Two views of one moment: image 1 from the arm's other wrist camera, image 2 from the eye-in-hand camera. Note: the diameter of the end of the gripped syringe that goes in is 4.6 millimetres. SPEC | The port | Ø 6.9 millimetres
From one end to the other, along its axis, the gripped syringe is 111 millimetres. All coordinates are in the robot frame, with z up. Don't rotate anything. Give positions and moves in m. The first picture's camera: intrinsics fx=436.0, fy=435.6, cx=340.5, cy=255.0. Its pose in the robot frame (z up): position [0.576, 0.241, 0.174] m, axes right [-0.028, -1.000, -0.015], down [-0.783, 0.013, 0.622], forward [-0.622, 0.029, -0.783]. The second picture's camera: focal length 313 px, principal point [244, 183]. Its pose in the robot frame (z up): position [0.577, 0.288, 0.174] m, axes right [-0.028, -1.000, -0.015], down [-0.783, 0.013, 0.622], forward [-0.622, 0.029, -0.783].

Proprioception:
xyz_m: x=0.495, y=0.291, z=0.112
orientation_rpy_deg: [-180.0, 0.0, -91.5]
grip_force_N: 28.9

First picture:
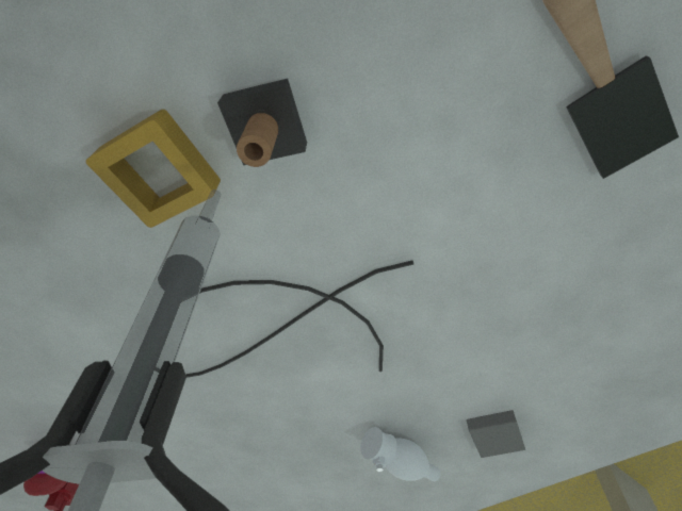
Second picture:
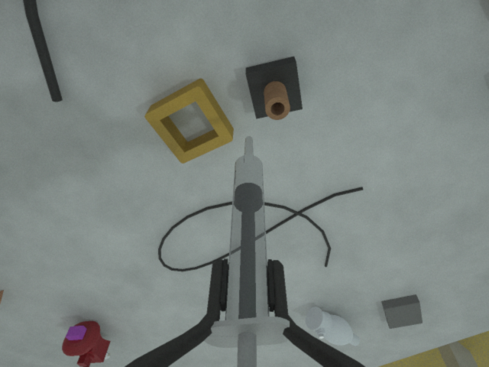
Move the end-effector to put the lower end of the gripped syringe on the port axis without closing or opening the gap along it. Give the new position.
x=0.508, y=0.277, z=0.112
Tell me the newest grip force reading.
28.9 N
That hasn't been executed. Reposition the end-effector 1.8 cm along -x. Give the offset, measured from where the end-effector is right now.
x=-0.018, y=0.000, z=0.000
